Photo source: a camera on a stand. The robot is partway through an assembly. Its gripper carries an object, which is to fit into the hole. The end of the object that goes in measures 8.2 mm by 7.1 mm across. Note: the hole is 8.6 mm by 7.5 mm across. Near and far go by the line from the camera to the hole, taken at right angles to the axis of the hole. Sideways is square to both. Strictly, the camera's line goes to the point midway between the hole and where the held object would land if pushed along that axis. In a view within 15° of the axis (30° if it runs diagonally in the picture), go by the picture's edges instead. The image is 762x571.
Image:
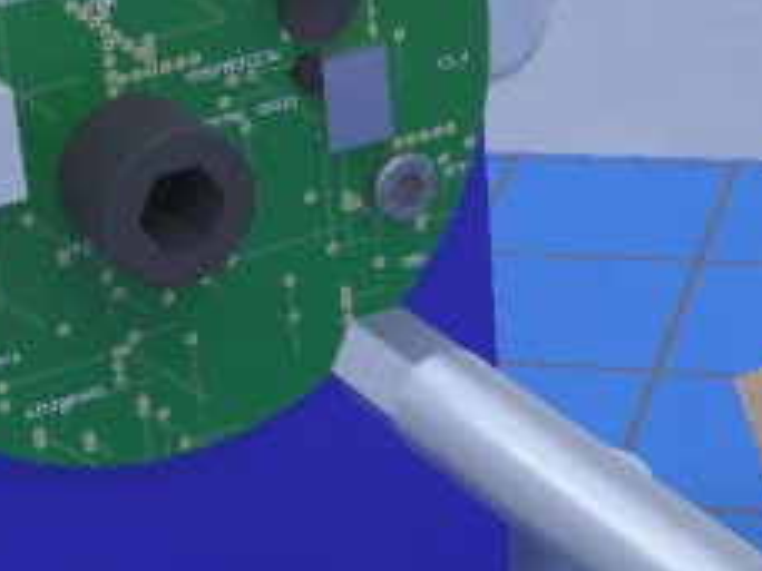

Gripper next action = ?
It's lined up and straight, so guide it straight in.
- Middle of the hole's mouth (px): [182, 210]
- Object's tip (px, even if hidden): [376, 352]
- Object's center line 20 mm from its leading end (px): [518, 456]
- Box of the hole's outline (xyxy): [139, 165, 225, 254]
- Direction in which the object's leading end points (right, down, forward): [-0.42, -0.37, 0.83]
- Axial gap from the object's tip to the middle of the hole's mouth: 34.0 mm
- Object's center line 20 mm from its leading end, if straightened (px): [518, 456]
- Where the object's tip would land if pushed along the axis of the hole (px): [182, 210]
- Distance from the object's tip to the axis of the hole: 0.1 mm
